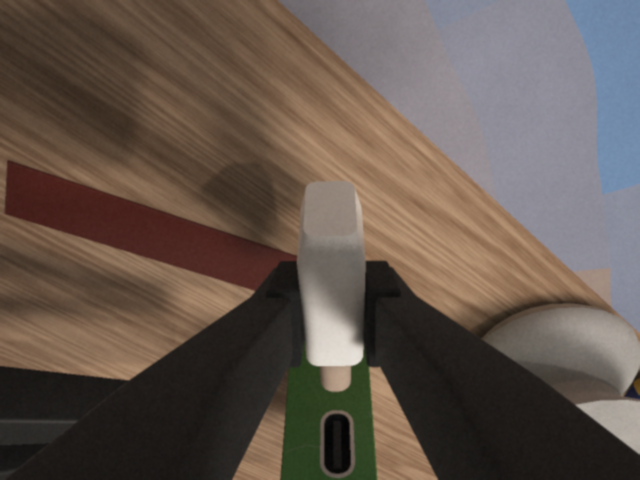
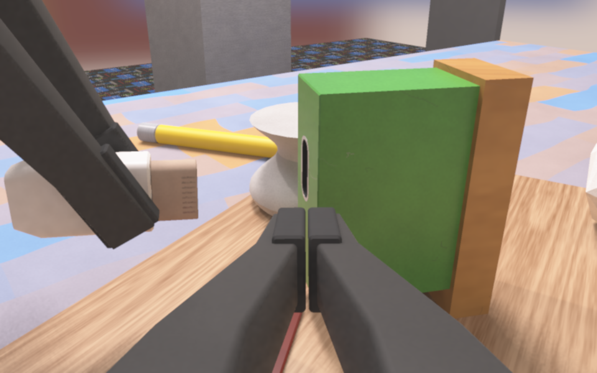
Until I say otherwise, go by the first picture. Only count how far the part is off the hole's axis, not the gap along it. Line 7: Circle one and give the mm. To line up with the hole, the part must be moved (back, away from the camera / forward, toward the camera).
Forward, toward the camera, 3.3 mm

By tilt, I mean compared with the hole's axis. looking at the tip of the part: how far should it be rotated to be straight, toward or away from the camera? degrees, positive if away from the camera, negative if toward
-3.0°

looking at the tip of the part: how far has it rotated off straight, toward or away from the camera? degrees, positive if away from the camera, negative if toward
+3.0°

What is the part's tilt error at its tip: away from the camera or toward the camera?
The tip is off by 3.0° away from the camera.
